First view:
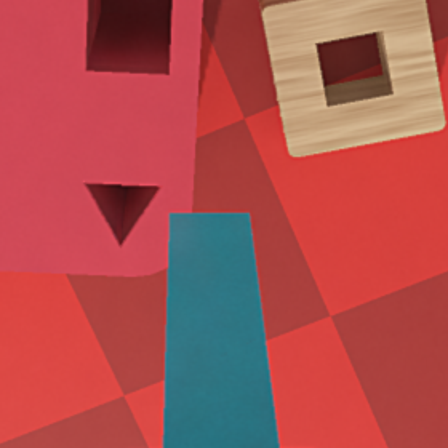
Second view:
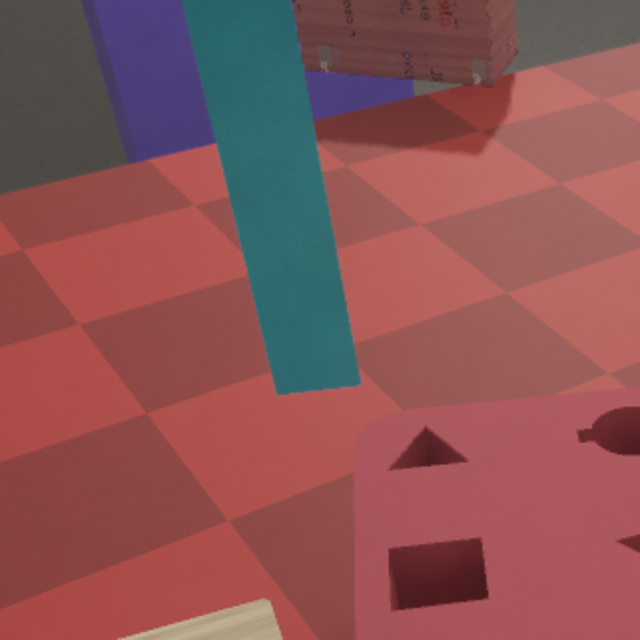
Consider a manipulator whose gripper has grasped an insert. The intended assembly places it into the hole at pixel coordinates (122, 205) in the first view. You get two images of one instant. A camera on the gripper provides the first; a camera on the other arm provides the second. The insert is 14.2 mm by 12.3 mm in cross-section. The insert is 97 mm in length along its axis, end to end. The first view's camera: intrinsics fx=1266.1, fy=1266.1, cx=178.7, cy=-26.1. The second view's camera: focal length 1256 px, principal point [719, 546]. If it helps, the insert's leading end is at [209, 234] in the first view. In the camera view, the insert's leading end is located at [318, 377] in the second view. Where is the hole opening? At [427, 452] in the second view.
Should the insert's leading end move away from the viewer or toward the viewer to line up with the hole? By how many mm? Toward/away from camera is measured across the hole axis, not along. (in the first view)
4 mm away
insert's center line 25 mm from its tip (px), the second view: [291, 247]
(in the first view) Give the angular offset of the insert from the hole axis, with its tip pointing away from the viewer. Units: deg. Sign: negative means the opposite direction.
0.5
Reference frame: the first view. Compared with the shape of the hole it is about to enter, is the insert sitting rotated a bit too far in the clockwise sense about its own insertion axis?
No
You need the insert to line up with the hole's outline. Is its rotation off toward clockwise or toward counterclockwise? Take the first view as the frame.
It's off toward counterclockwise.
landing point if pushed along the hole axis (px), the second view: [339, 474]
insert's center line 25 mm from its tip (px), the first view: [212, 299]
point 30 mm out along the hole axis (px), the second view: [406, 313]
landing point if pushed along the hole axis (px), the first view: [207, 189]
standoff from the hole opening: 21 mm
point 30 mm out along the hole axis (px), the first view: [114, 274]
